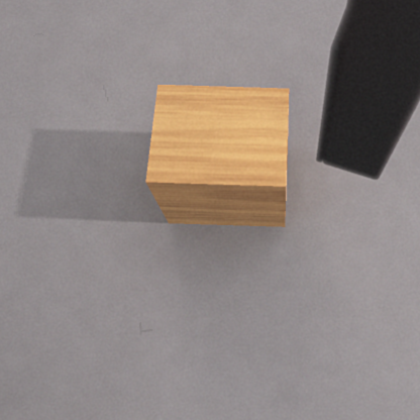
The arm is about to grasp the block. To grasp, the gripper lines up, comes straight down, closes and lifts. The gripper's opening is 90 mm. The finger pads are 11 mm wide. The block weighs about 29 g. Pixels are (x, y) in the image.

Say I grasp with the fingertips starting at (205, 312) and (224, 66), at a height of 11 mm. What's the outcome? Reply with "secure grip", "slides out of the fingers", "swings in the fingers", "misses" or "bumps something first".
secure grip
